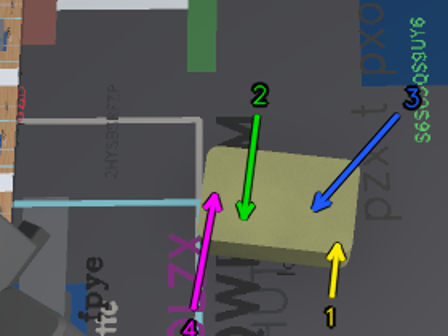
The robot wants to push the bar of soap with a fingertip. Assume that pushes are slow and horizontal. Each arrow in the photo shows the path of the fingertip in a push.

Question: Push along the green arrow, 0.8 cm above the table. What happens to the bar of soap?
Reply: It slides, and turns counterclockwise by about 35° (seen from above).
